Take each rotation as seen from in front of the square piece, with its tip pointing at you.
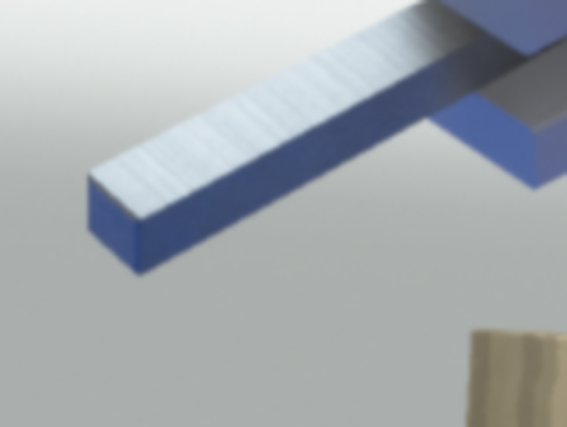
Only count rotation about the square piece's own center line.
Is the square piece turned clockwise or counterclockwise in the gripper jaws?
clockwise

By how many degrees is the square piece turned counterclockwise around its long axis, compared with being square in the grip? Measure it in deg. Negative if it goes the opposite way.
-11
